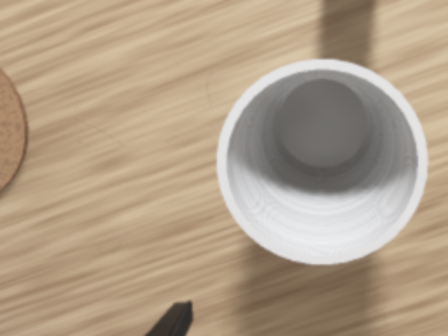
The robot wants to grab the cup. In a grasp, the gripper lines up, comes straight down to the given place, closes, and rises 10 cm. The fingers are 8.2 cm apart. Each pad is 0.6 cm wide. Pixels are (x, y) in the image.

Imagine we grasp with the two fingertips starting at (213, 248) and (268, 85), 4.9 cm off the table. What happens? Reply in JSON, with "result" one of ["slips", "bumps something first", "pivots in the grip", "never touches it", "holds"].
{"result": "bumps something first"}
